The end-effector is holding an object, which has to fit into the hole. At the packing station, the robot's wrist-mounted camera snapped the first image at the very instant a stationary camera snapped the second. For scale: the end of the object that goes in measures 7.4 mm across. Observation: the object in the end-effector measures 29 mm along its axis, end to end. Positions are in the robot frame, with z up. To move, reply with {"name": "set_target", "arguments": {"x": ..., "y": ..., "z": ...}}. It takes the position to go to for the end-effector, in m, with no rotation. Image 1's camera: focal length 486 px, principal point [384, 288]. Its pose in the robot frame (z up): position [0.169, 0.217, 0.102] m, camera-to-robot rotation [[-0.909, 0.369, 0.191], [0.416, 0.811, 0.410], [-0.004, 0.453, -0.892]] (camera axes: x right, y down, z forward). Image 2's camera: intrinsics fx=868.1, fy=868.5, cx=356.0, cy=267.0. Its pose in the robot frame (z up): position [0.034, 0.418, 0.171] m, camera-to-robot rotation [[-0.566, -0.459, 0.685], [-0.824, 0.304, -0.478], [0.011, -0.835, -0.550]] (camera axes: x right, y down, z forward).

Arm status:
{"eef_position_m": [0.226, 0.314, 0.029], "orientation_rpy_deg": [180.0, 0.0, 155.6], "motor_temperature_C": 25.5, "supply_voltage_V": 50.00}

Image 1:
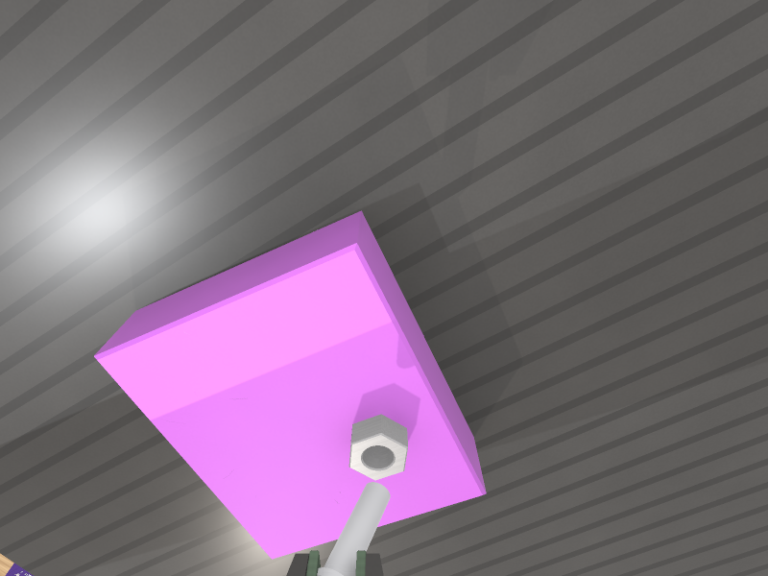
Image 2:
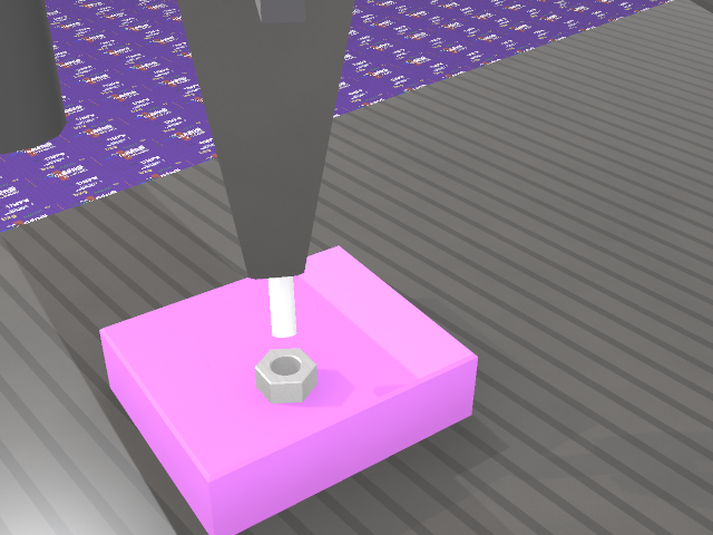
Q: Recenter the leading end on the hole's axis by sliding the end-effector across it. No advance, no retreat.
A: {"name": "set_target", "arguments": {"x": 0.226, "y": 0.314, "z": 0.029}}

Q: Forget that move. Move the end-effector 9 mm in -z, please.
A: {"name": "set_target", "arguments": {"x": 0.226, "y": 0.314, "z": 0.020}}

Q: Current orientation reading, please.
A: [180.0, 0.0, 155.6]
